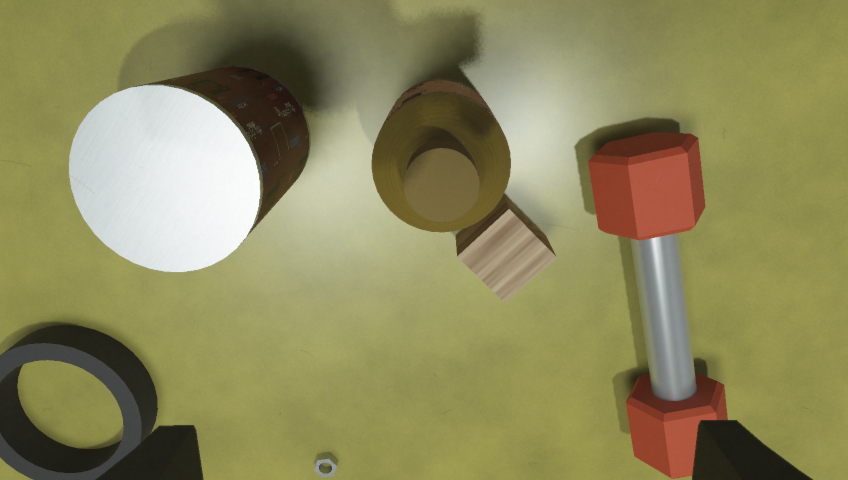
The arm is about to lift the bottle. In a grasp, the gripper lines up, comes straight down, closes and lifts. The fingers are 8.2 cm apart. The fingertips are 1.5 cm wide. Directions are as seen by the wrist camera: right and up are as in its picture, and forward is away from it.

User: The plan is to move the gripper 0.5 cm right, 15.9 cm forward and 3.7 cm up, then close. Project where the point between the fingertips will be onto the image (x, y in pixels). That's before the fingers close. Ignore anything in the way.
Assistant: (445, 238)

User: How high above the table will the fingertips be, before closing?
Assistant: 10.6 cm

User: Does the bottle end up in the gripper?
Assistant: No
